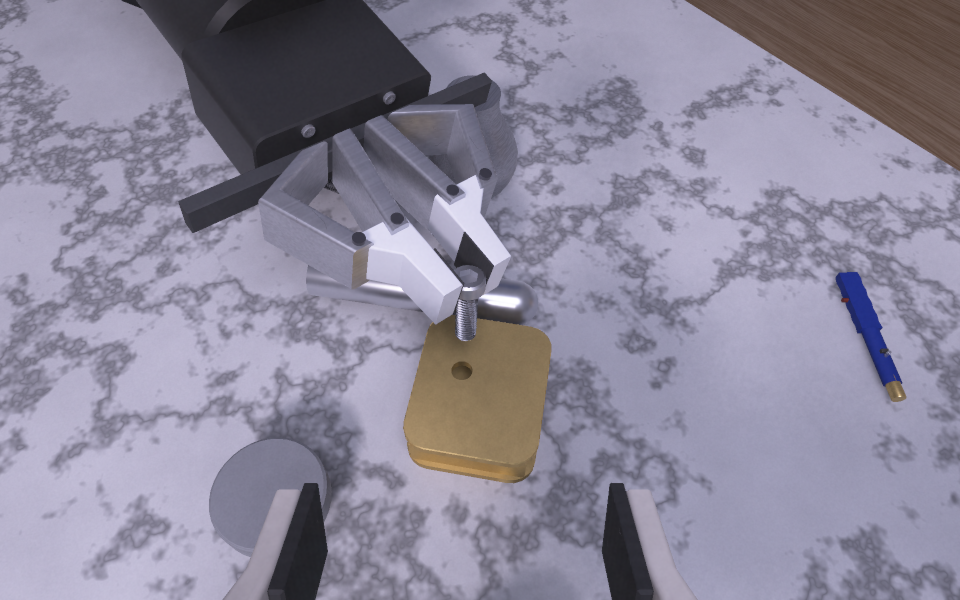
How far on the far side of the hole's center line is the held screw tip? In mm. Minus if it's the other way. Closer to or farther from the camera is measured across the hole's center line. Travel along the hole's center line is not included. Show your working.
Tip at (465, 333), hole at (461, 370)
Gap along the axis ≈ 25.1 mm
Pushed straight in, it lands at (466, 365)
Its miss has a component of 4.9 px away from the camera
Scale that way ≈ 2.17 px/mm
Offset = 4.9 / 2.17 = 2.3 mm
So: 2.3

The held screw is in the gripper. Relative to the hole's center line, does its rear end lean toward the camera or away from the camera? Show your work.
If it were straight, the held screw would be seen about 31° from end-on
It's seen about 39° from end-on
Its rear end leans 39 - 31 = 8° away from the camera, so its tip points toward the camera
So: Away

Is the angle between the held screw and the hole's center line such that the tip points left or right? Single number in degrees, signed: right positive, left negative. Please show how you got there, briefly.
Tip at (465, 333)
30 mm back along its center line: (468, 278)
If it were straight, that would be at (464, 287)
The difference has a component of 3.9 px right
At about 2.93 px/mm, that's 3.9 / 2.93 = 1.3 mm
Its rear end leans asin(1.3 / 30) = 2° that way, so its tip points left
So: -2

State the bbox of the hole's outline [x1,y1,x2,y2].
[451, 361, 472, 380]

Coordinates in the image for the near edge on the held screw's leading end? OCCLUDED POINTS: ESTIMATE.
(465, 341)

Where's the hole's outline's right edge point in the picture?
(472, 370)

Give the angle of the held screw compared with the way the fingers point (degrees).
74°

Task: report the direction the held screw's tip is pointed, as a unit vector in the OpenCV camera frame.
[-0.05, 0.67, 0.74]
